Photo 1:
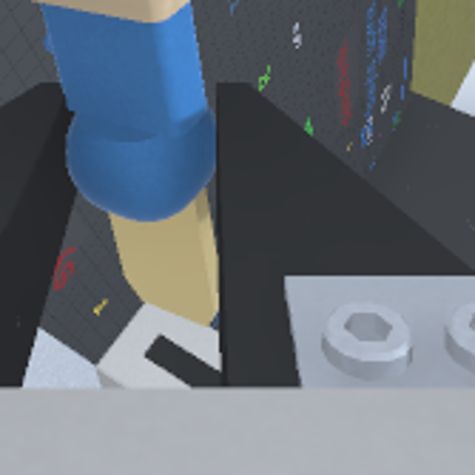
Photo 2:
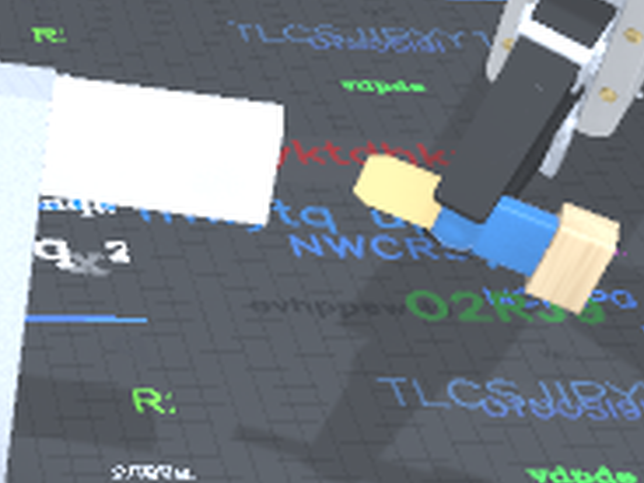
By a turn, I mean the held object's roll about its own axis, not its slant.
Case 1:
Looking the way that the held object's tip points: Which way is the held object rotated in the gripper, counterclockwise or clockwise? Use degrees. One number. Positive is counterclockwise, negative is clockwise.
-32
